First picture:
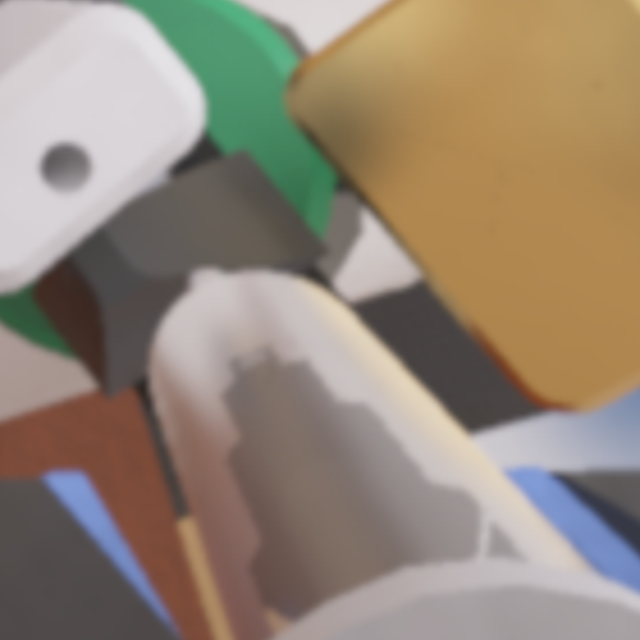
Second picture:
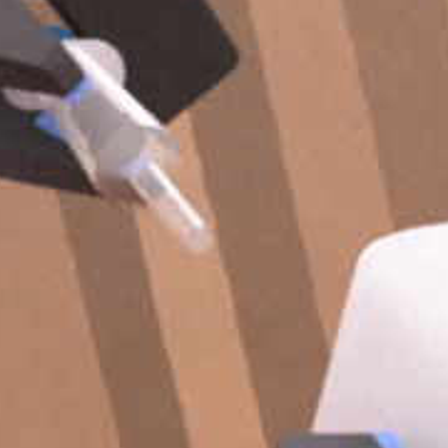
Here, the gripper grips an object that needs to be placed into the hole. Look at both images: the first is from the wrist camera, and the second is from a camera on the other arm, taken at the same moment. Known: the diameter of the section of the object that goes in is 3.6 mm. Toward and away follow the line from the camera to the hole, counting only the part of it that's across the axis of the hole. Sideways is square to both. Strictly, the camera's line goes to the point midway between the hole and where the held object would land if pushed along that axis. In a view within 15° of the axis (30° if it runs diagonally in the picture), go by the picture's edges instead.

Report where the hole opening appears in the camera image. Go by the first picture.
(66, 167)
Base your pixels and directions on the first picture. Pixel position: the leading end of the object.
(209, 290)
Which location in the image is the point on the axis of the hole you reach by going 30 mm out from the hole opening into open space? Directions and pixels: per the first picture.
(227, 233)
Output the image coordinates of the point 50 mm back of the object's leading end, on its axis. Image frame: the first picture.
(362, 544)
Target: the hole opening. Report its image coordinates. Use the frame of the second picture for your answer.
(370, 340)
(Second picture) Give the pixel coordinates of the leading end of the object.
(198, 240)
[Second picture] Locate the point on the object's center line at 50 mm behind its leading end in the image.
(98, 118)
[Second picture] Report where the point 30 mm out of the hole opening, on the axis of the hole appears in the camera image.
(207, 169)
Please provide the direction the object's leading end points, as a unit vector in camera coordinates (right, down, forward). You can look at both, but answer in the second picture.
[0.20, 0.27, -0.94]
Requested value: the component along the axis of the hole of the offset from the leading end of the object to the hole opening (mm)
18.6 mm
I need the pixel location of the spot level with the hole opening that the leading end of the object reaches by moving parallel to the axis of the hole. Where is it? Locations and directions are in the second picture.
(299, 363)
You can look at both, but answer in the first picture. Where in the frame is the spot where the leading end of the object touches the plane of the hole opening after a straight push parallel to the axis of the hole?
(112, 241)
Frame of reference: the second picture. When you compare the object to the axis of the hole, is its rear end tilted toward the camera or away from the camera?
away
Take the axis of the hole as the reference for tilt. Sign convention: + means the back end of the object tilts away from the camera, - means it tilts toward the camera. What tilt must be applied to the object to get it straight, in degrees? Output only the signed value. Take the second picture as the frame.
-16
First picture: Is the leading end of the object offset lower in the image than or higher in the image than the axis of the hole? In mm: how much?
lower, 3.8 mm
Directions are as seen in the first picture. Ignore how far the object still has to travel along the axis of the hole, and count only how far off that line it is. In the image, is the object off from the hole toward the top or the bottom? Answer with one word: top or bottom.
bottom
